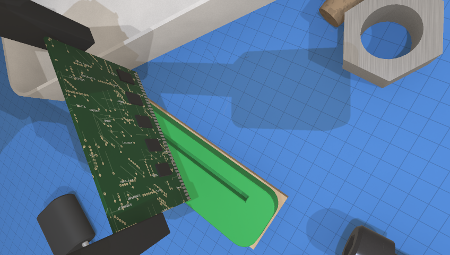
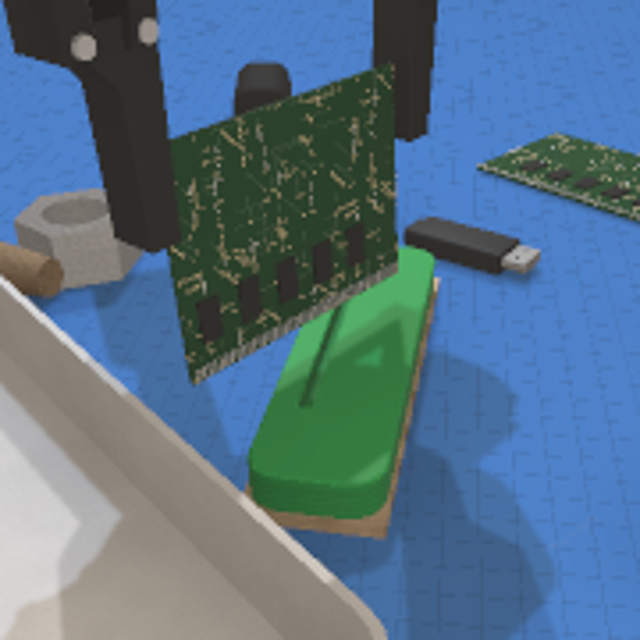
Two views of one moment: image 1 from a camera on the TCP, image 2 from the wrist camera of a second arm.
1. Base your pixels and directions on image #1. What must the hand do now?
Swing the grasped part's rear end 4° farther from the camera, pivoting on its leading end. Turn it 31° counterclockwise, as seen from its rear end. Shift the grasped part 14.6 mm down in the image and 11.3 mm closer to the camera. Then guide it straight in.
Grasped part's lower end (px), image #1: (161, 133)
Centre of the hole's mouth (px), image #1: (189, 156)
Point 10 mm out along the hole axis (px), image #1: (180, 157)
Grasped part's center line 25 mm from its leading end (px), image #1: (135, 131)
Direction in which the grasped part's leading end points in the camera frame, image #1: [0.31, 0.05, 0.95]
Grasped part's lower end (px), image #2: (303, 323)
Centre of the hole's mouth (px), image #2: (333, 327)
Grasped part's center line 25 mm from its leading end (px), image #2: (295, 239)
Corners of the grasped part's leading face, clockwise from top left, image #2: (195, 381), (390, 273), (394, 274), (200, 383)
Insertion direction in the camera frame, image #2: [0.02, 0.79, 0.61]
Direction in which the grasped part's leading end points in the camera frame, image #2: [0.07, 0.82, 0.57]
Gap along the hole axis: 10.7 mm
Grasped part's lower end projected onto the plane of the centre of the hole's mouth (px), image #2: (304, 356)
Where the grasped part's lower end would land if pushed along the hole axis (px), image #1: (171, 133)
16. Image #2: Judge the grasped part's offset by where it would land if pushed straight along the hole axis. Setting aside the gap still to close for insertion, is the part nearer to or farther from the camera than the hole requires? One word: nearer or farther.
nearer
